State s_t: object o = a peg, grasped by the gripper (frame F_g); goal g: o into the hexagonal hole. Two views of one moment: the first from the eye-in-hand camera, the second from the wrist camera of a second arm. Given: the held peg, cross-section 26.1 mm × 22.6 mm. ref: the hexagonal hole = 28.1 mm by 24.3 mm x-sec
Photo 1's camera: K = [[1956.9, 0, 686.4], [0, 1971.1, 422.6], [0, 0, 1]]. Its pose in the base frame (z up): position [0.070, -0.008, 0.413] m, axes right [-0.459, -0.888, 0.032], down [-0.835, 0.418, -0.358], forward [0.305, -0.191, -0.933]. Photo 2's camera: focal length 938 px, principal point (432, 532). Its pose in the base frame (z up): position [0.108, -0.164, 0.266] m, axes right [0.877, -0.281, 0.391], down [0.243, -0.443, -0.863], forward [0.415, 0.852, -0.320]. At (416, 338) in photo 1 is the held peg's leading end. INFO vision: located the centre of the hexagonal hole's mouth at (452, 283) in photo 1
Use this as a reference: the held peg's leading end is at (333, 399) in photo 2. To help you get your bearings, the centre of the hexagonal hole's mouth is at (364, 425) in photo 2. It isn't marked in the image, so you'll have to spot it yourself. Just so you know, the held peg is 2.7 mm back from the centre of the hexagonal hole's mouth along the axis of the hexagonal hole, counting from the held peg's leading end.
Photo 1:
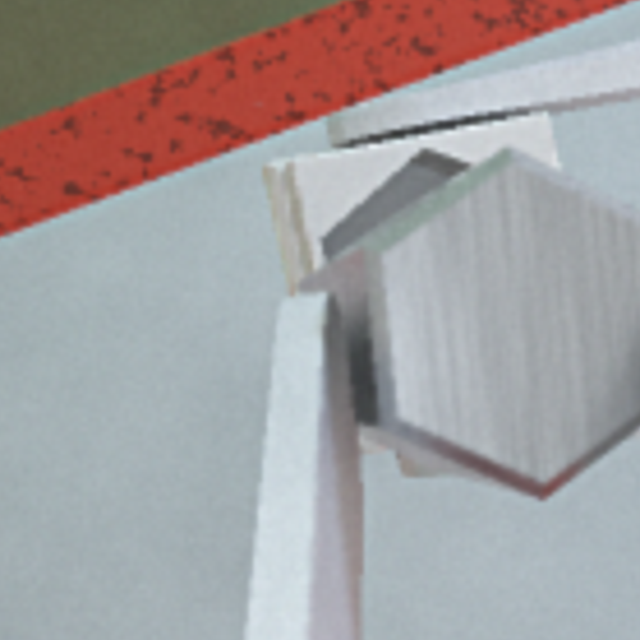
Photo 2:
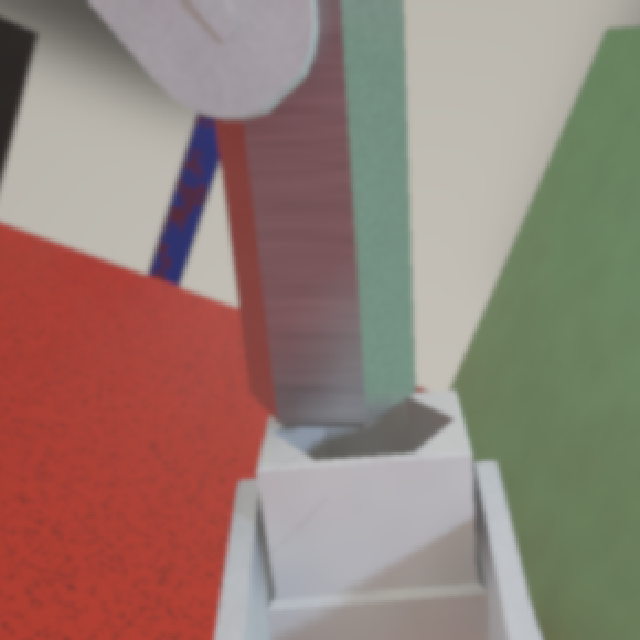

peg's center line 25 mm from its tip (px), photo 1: (456, 333)
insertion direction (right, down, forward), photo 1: [-0.24, -0.06, 0.97]
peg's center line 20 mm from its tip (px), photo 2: (322, 272)
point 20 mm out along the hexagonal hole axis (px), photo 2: (352, 295)
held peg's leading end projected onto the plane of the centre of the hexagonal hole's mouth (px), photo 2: (334, 415)
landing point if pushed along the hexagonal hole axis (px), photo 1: (413, 337)
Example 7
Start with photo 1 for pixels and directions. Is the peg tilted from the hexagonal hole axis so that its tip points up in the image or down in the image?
down
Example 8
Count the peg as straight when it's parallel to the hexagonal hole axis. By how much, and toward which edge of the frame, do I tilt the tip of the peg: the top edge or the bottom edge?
2° toward the top edge
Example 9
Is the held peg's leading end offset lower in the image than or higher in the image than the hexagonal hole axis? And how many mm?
5.5 mm lower
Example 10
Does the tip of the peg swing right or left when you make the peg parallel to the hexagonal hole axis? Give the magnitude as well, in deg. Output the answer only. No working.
2° right
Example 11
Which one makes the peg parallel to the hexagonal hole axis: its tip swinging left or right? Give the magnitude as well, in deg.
2° right
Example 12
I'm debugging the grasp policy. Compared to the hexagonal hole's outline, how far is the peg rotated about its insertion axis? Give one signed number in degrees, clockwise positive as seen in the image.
6°
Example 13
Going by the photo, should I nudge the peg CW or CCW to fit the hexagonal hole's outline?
Nudge it 6° CCW.
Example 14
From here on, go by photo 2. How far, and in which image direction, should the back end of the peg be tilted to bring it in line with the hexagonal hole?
2° to the left
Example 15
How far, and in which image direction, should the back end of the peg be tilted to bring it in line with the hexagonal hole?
2° to the left
